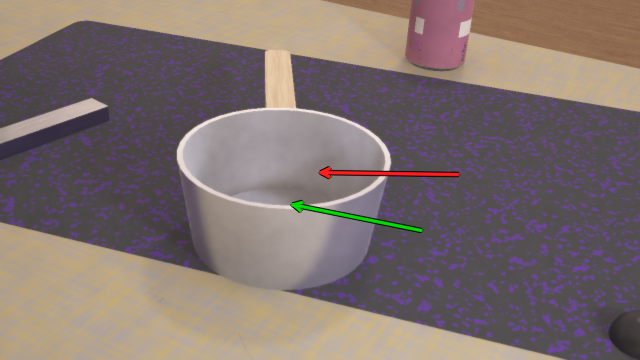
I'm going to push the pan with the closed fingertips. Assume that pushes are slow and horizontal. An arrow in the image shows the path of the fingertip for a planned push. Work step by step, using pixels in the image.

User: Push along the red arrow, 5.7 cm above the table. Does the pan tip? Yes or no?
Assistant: Center of mass: (282, 197)
Path: (457, 174) to (321, 172)
The push is 5.7 cm up, and the edge of the base is 5.8 cm past the center of mass.
Tipping takes table friction over about 1.0, and most tables have less.
Answer: No
